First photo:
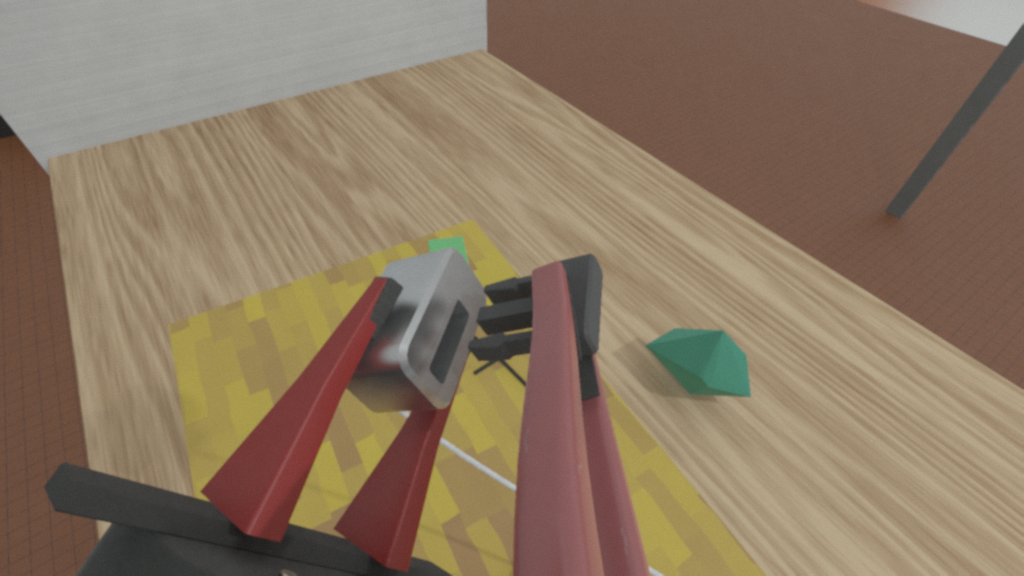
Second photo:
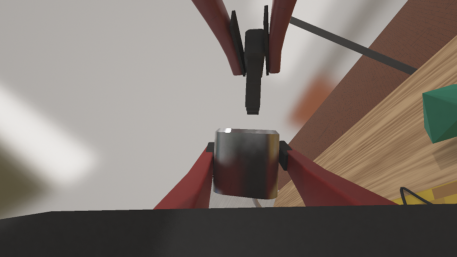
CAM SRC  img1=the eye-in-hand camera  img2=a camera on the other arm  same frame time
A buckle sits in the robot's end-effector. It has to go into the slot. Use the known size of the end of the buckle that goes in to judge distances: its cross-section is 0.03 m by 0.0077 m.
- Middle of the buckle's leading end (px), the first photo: [482, 321]
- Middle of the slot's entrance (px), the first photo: [450, 339]
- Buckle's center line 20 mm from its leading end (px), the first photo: [537, 311]
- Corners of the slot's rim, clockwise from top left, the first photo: [458, 297], [470, 314], [442, 386], [428, 369]
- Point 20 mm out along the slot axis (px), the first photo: [502, 332]
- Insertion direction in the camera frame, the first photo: [-0.88, 0.16, 0.45]
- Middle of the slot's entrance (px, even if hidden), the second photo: [253, 130]
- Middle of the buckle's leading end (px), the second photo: [252, 111]
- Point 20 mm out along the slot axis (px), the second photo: [254, 94]
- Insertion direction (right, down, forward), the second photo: [-0.04, 1.00, -0.03]
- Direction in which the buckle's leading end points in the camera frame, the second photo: [-0.05, 1.00, -0.07]
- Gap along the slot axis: 11.4 mm
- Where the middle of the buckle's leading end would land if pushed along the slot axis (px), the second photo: [252, 130]
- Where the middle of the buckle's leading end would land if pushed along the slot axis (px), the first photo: [453, 326]
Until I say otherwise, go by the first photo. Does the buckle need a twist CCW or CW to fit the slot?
It needs a 2.7° twist CW.
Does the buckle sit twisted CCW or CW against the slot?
It sits twisted 2.7° CCW.
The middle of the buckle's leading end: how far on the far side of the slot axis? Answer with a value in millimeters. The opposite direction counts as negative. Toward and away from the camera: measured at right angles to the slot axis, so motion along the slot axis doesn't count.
2.9
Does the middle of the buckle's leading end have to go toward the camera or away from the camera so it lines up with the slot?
Toward
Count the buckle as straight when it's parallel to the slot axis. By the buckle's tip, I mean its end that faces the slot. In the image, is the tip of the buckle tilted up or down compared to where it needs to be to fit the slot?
down
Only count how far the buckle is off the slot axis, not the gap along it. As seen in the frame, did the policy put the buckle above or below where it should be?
Above
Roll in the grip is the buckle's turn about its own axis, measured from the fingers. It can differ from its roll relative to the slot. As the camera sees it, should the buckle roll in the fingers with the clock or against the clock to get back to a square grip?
with the clock
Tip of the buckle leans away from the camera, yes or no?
No
